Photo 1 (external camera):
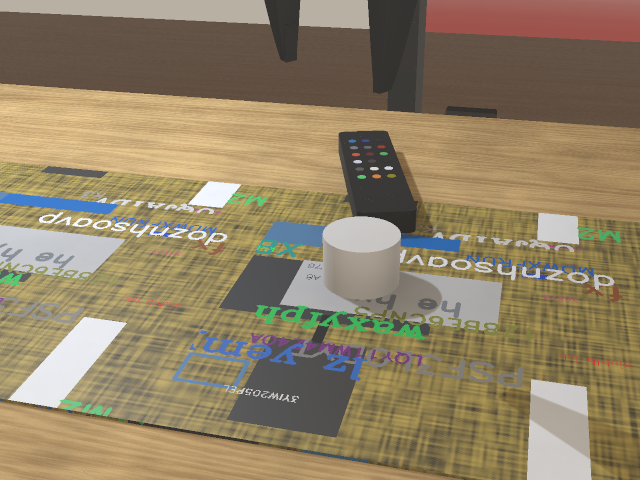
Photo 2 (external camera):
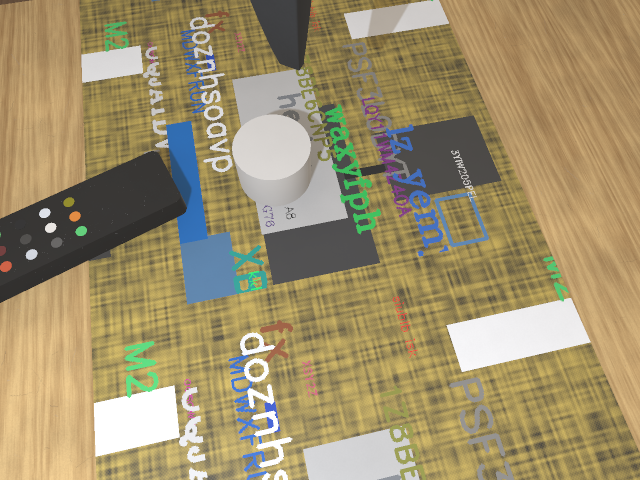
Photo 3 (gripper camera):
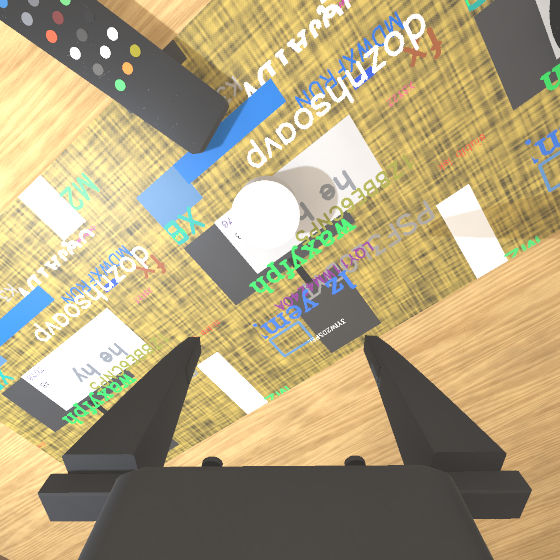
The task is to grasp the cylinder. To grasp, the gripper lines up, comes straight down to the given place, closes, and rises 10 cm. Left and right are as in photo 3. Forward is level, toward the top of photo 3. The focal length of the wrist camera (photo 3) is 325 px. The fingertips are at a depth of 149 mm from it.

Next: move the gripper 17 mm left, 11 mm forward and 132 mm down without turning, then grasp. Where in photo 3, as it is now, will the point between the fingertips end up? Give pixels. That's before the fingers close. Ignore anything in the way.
[261, 239]

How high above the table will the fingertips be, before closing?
18 mm

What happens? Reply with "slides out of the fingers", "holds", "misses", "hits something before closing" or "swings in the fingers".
slides out of the fingers
